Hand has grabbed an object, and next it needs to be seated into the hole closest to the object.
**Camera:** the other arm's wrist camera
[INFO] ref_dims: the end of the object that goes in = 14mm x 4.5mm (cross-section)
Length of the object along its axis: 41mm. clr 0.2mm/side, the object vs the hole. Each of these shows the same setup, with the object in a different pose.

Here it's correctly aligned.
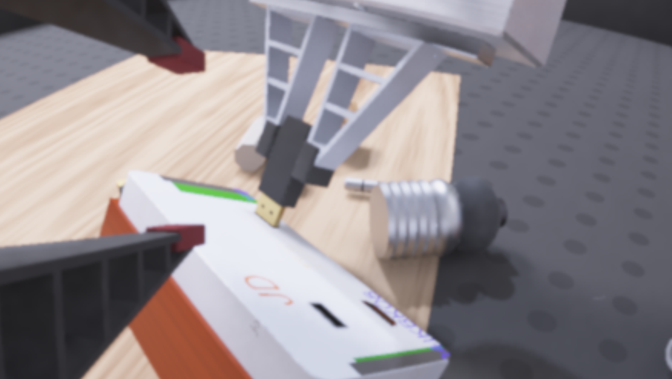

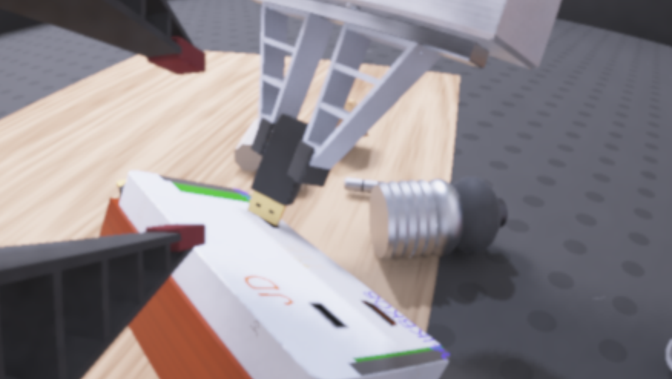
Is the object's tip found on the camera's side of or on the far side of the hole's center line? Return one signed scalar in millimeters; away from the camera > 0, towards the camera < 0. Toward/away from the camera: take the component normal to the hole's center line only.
+1
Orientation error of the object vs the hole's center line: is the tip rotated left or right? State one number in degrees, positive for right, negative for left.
0
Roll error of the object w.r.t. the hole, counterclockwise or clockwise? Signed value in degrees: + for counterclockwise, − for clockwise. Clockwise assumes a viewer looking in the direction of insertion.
+30
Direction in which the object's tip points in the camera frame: [-0.34, 0.91, 0.23]

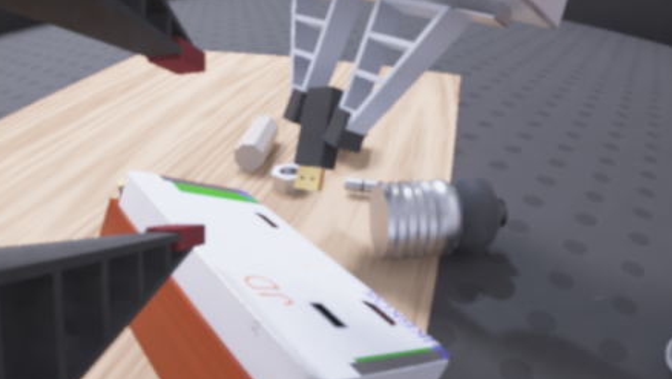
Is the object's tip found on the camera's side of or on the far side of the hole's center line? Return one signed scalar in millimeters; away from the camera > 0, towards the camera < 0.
+5
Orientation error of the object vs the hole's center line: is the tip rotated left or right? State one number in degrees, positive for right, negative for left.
+11
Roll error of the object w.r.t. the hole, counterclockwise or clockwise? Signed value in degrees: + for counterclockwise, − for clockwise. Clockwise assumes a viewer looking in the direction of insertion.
-3
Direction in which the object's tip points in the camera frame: [-0.18, 0.98, -0.03]

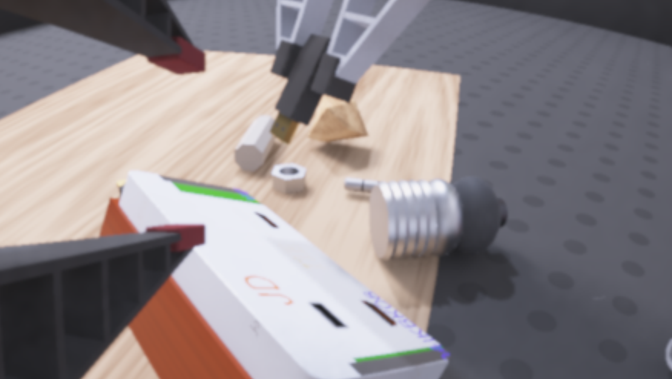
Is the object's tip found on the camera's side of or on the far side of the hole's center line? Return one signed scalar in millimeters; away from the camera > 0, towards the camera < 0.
-5
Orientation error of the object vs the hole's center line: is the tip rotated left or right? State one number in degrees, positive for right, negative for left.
-5
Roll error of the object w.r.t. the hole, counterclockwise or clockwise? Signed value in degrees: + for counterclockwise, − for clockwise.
-13
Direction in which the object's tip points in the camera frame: [-0.42, 0.89, 0.20]

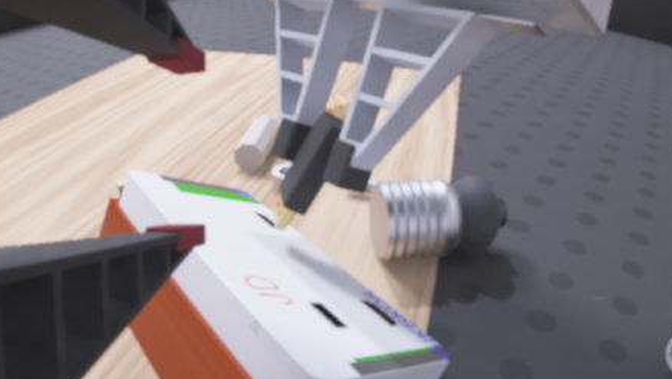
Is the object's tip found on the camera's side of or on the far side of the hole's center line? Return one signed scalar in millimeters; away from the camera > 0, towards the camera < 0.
-21
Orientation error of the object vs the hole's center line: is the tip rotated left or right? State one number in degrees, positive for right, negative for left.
-9
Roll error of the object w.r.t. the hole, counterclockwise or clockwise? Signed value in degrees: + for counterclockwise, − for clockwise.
-26
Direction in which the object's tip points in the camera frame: [-0.44, 0.81, 0.38]
